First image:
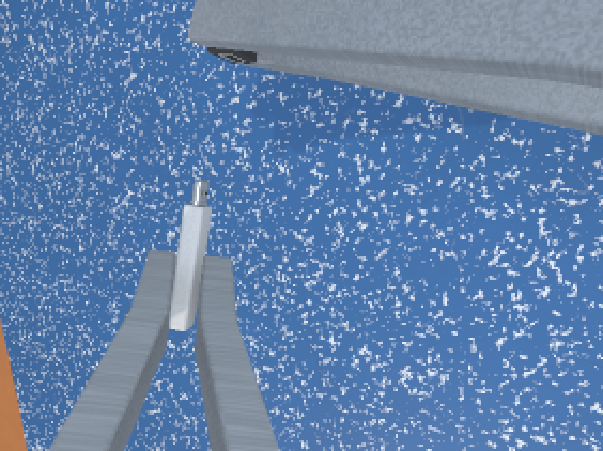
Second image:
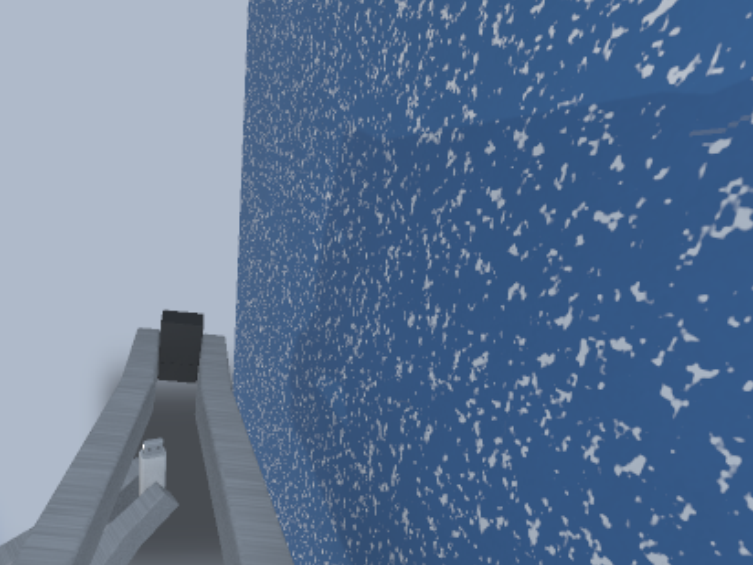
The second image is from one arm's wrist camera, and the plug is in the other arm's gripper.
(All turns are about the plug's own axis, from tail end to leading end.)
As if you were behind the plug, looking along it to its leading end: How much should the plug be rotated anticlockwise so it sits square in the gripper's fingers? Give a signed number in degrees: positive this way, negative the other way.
-17

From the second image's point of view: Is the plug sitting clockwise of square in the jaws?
Yes

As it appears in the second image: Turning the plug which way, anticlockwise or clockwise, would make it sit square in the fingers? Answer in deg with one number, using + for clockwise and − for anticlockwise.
-17
